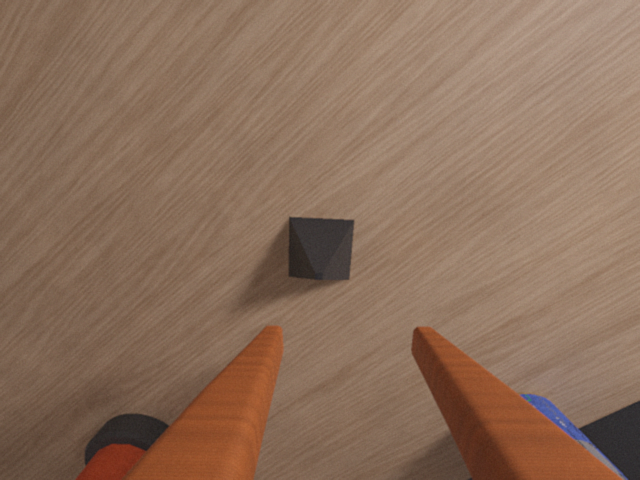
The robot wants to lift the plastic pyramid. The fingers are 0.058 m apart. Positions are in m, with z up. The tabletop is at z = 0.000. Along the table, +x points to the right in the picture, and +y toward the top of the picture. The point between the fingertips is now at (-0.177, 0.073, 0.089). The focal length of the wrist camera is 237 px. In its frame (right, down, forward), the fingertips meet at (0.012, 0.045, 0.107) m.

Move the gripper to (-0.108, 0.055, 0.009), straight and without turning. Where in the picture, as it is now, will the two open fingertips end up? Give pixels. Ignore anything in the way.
(387, 291) and (461, 291)

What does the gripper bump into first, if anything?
Nothing

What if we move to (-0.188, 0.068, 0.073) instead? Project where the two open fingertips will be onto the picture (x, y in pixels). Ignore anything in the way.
(266, 326) and (377, 327)

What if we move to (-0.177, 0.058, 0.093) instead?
(282, 373) and (411, 374)

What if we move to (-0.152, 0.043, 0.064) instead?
(334, 354) and (434, 355)

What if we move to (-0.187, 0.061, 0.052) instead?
(277, 314) and (371, 315)
